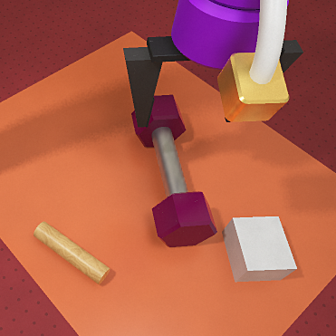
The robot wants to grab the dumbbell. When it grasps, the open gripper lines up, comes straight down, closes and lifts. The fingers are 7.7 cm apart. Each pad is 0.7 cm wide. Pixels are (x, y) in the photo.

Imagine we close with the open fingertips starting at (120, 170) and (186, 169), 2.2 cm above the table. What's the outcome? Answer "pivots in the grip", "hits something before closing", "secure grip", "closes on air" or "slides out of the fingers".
secure grip
